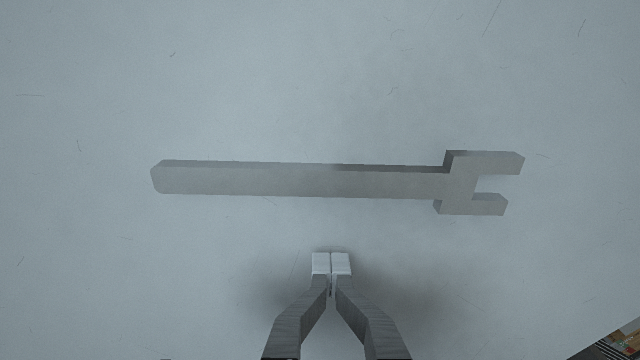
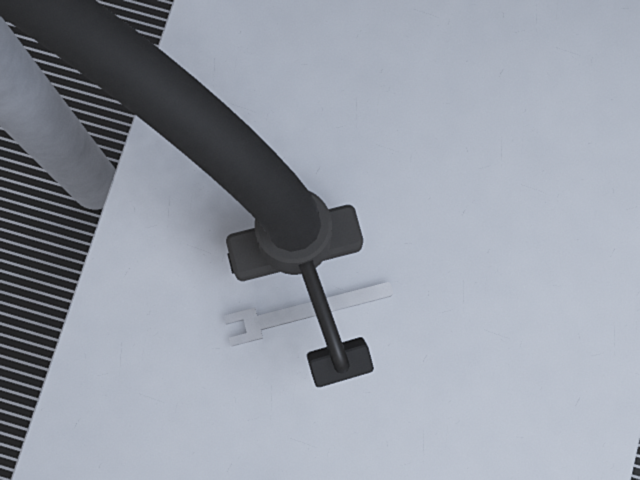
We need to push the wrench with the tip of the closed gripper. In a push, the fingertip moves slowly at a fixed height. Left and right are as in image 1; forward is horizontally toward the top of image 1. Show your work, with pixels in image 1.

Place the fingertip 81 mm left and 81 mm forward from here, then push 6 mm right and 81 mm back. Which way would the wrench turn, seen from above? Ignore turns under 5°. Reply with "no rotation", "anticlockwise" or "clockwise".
Center of mass: [351, 180]
Path: [151, 128] to [199, 266]
Looking along the push, its line passes 89 mm right of the center of mass.
Pushing on the right turns it counterclockwise.
Answer: anticlockwise
